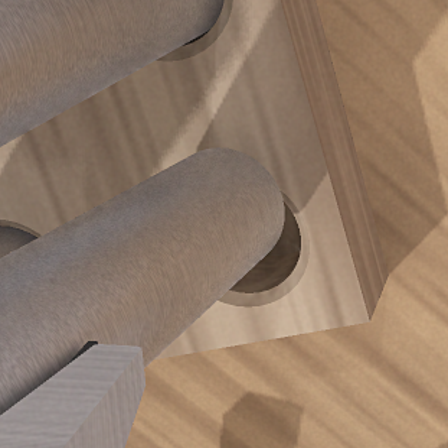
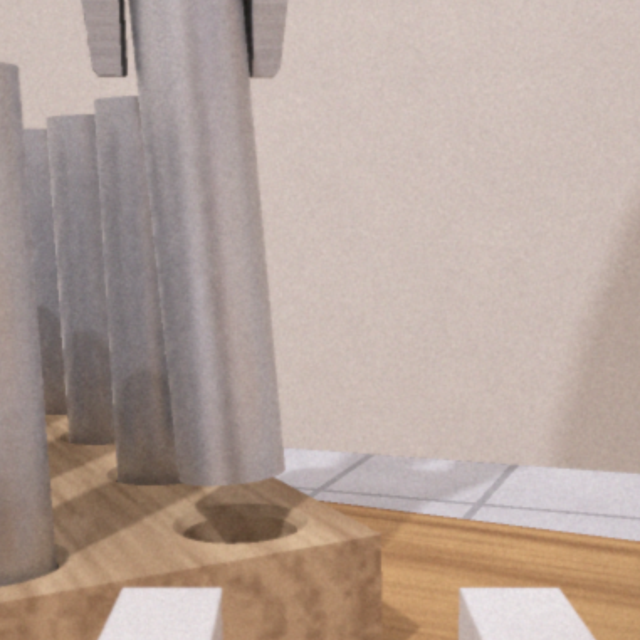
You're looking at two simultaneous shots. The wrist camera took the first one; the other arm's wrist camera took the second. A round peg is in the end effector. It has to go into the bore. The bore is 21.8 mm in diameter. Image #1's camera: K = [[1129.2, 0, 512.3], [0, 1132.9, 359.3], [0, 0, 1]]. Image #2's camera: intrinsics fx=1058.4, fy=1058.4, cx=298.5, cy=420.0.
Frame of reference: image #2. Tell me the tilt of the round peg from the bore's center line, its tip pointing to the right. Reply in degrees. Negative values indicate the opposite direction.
3
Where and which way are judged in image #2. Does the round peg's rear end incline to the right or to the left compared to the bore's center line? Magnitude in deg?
Left, 3°
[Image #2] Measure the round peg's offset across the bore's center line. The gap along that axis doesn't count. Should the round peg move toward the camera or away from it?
toward
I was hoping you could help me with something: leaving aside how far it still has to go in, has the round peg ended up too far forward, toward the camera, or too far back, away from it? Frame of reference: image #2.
back
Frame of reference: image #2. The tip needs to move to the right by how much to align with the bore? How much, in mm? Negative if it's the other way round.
1.1
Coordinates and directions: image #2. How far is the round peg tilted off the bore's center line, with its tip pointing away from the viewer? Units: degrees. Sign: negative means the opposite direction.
-3
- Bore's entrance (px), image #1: [239, 241]
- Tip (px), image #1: [225, 208]
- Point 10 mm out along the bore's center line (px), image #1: [224, 260]
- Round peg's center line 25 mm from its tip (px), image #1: [171, 246]
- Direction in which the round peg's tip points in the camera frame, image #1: [0.09, -0.36, 0.93]
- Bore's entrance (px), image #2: [240, 522]
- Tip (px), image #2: [232, 473]
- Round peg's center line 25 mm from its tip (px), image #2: [220, 347]
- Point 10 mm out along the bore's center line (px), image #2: [238, 471]
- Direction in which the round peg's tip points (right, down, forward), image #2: [0.09, 0.99, 0.15]
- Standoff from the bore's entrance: 7.4 mm
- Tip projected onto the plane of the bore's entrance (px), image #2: [233, 510]
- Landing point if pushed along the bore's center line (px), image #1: [236, 195]
